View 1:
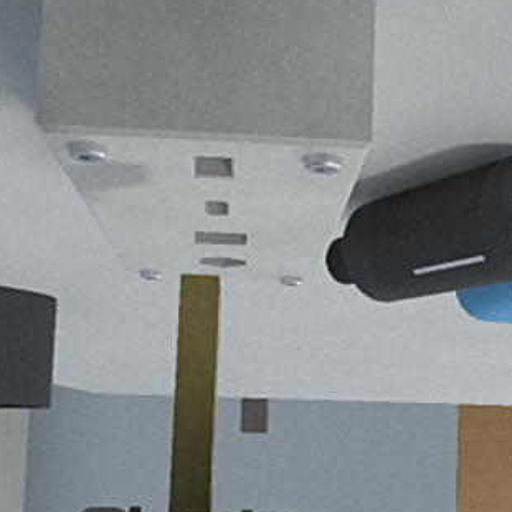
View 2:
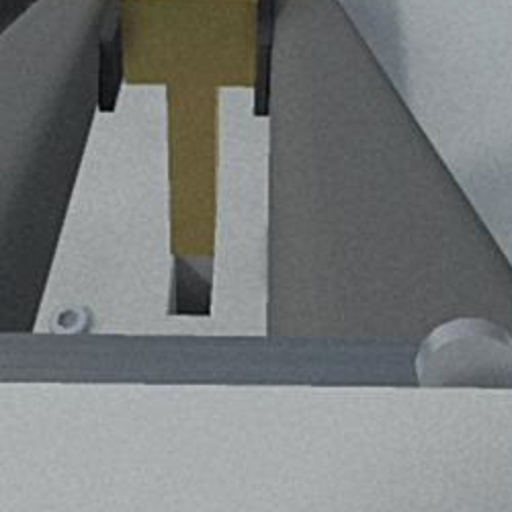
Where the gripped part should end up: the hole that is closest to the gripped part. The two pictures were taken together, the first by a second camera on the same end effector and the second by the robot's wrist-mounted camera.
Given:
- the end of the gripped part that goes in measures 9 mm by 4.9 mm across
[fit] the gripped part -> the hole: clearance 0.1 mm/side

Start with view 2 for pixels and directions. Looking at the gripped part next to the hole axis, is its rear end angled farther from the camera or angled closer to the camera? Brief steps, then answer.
Tip at [195, 222]
30 mm back along its center line: [194, 45]
If it were straight, that would be at [195, 36]
The difference has a component of 8.5 px closer to the camera
At about 7.01 px/mm, that's 8.5 / 7.01 = 1.2 mm
Its rear end leans asin(1.2 / 30) = 2° that way, so its tip points farther from the camera
So: closer
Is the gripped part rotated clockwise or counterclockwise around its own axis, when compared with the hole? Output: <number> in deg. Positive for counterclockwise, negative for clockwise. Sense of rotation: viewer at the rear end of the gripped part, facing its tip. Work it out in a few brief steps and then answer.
Across its tip, its midline runs from [173, 221] to [216, 222]
Matched to the hole, that would run from [173, 221] to [216, 222]
So it's rolled about 0°
So: 0
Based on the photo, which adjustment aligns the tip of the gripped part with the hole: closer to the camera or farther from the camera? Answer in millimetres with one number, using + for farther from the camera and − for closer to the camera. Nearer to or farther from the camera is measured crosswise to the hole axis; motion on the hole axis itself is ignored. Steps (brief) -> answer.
View 2: tip at [195, 222], hole at [192, 280]
View 1: tip at [201, 281], hole at [212, 168]
Let g be the gap along the axis, d the offset away from view 2's camera, and s the offset to the right in view 2
s ≈ 0.3 mm
In view 2 it looks 6.3 mm out along the axis: 0.56 g + 0.83 d = 6.3
In view 1 it looks 14.5 mm out along the axis: 0.96 g + 0.29 d + 0.04 s = 14.5
Solving: g = 16.1 mm, d = -3.3 mm
So: 3.3
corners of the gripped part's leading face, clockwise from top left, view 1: [180, 272], [220, 274], [221, 289], [184, 288]
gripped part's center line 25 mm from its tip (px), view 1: [192, 475]
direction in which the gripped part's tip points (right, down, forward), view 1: [0.03, -0.99, 0.14]
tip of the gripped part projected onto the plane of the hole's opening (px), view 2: [194, 305]
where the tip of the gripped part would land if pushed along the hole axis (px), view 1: [207, 160]
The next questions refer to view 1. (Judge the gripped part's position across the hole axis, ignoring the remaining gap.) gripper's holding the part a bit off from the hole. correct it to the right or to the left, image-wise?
to the right
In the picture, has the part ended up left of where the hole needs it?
Yes
